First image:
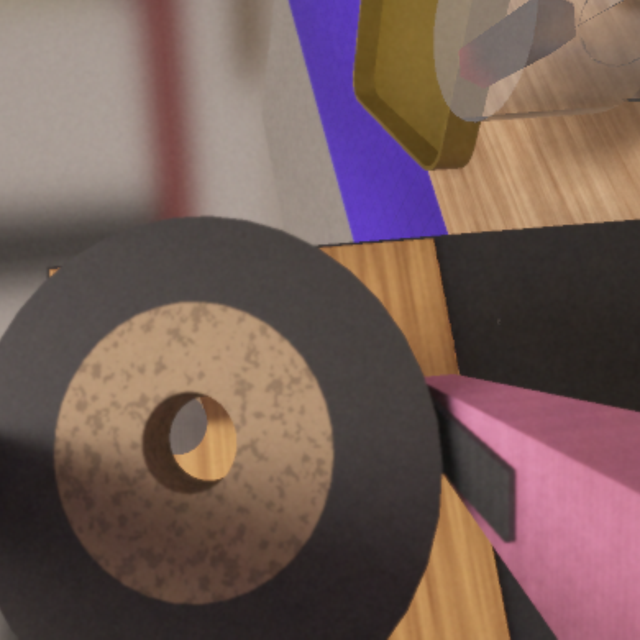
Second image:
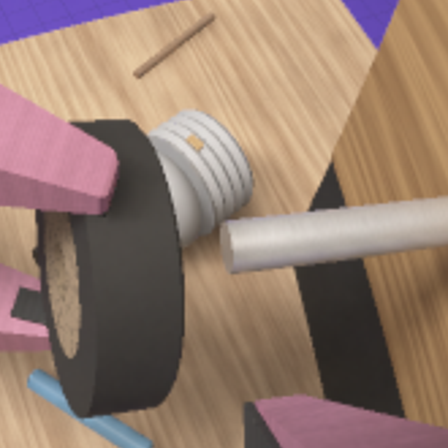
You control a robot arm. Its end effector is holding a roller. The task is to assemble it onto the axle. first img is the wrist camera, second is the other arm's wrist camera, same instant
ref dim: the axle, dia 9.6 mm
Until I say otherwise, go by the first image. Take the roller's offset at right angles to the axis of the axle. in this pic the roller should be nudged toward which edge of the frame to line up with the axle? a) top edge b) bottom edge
a

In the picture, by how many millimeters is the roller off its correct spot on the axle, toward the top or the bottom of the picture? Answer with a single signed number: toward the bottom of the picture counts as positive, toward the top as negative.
+0.7 mm

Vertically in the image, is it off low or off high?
Low

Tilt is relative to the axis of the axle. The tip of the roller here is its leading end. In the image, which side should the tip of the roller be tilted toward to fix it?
Left

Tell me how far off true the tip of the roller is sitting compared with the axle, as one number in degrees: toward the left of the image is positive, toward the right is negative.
-11°

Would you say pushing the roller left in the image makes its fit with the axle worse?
No

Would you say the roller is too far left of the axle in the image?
No

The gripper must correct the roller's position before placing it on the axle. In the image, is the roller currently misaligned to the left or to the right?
To the right

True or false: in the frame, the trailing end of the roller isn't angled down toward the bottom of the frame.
True

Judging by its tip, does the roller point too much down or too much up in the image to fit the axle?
down
